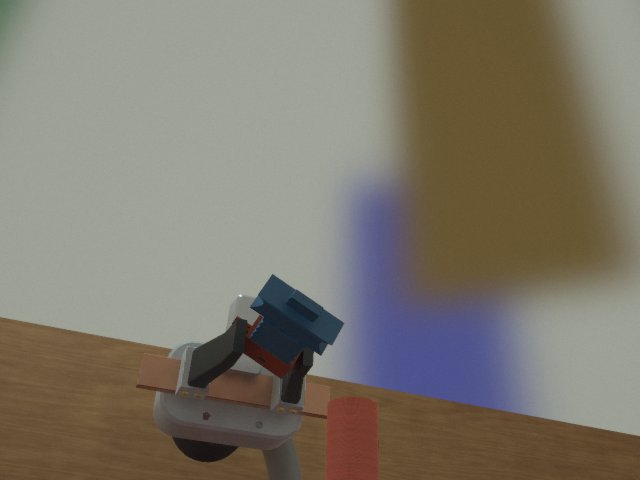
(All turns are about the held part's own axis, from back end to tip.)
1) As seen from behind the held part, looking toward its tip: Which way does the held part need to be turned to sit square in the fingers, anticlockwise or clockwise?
Clockwise
